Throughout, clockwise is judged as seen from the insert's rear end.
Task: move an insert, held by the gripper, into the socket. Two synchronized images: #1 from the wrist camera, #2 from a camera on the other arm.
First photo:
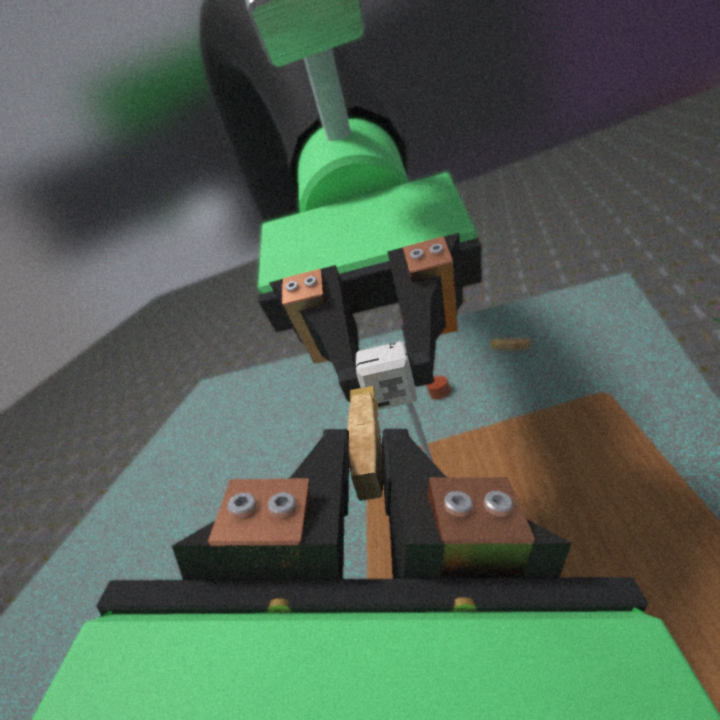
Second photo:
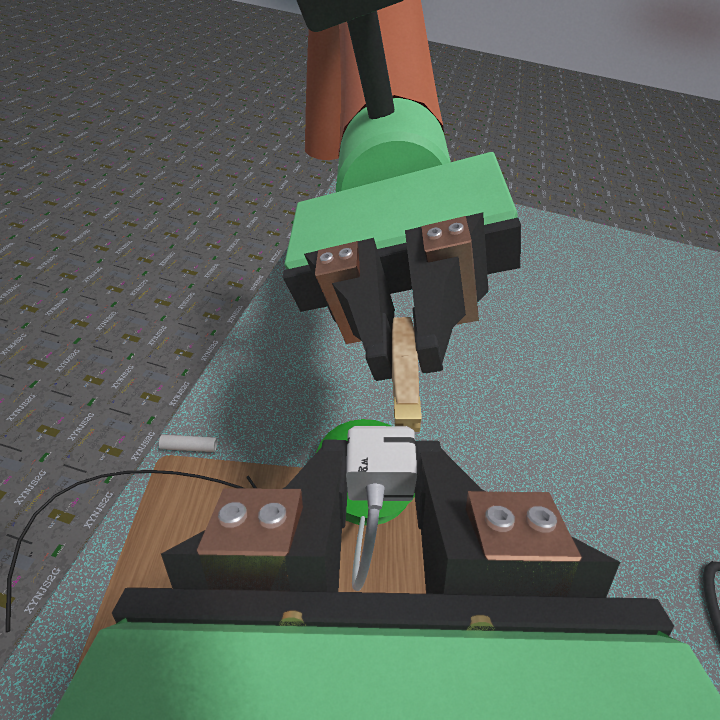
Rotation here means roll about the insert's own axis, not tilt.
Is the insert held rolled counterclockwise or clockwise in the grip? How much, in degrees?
Counterclockwise, 13°

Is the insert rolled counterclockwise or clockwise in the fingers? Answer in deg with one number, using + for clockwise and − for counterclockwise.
-13
